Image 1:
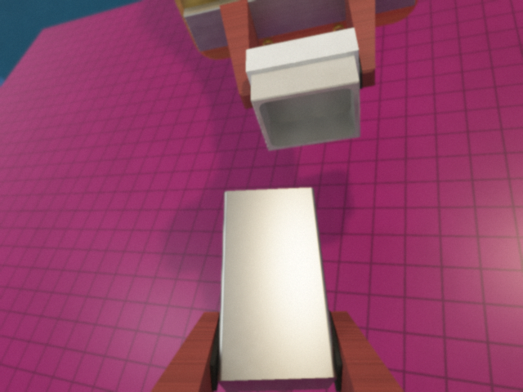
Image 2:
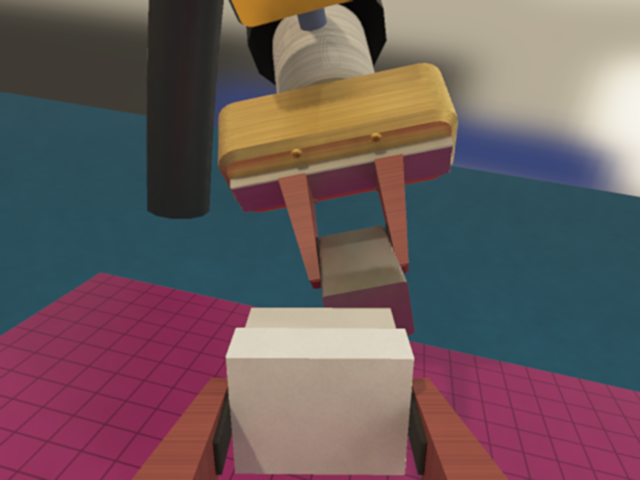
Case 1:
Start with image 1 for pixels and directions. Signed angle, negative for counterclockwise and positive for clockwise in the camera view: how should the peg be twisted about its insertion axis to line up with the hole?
-11.4°

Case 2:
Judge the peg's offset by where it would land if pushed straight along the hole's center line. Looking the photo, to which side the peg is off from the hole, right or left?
Left

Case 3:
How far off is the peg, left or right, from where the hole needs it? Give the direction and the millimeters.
14.4 mm left

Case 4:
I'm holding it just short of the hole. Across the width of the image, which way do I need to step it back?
To the right.

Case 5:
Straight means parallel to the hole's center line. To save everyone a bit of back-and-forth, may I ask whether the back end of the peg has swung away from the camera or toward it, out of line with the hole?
Toward

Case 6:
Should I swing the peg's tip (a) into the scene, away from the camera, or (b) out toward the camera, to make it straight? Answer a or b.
b

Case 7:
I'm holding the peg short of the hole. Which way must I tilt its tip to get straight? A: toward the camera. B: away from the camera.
A

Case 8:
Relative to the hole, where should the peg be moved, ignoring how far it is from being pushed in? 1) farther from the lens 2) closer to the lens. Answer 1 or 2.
2
